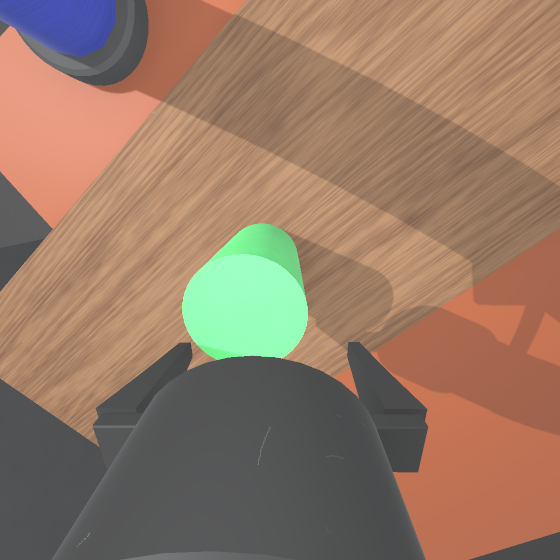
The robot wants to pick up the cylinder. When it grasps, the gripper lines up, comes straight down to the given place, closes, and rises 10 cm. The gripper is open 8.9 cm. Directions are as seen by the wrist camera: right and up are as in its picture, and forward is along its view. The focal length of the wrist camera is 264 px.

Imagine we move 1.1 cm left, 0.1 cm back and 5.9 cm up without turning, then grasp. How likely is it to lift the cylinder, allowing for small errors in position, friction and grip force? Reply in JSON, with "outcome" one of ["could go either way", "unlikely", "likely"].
{"outcome": "unlikely"}
